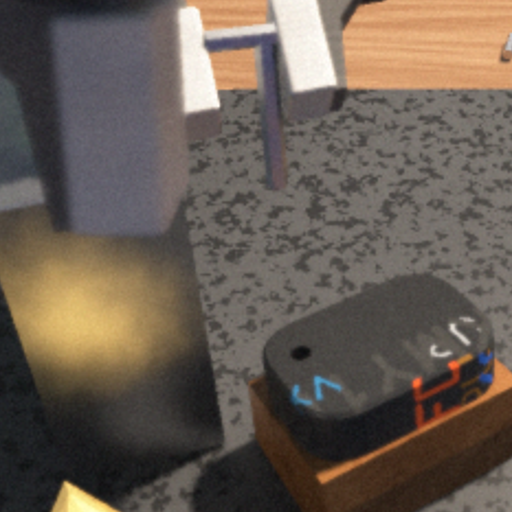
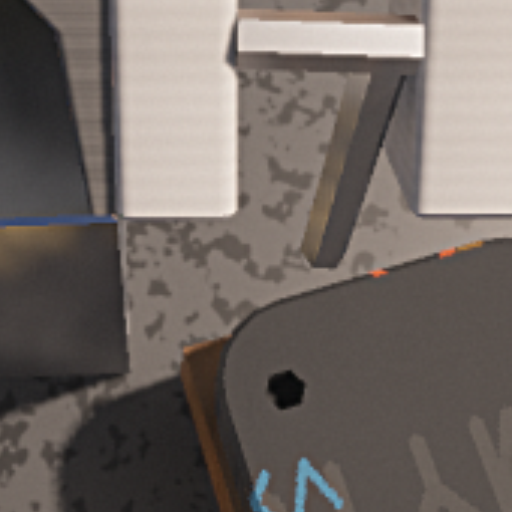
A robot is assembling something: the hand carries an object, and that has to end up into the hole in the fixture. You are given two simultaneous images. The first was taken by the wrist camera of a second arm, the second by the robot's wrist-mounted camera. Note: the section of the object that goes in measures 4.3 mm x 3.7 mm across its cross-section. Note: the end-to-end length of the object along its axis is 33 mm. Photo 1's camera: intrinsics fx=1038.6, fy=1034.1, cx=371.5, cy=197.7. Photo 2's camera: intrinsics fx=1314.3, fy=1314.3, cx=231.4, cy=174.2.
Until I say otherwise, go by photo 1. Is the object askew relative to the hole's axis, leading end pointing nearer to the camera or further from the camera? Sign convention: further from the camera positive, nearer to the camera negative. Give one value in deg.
-8

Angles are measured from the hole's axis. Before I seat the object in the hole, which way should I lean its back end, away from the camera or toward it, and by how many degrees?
Toward the camera, by 8 degrees.

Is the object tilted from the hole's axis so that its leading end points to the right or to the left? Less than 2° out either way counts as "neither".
left

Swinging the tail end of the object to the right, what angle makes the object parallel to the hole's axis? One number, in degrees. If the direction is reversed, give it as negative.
-3

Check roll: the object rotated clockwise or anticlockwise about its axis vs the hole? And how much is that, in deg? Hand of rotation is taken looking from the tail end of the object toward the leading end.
clockwise, 16°
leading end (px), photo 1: [277, 186]
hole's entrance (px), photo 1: [300, 353]
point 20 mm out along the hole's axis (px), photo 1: [288, 281]
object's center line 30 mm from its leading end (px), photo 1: [264, 38]
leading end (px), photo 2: [322, 251]
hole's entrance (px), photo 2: [285, 389]
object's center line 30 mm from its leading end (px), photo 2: [385, 48]
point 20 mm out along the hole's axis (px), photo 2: [296, 339]
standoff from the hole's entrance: 42.6 mm
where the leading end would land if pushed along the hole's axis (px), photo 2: [293, 380]
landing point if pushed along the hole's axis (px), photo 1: [303, 348]

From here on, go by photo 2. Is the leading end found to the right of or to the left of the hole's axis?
right

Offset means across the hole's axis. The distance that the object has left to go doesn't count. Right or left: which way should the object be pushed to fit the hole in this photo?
It should be pushed to the left.
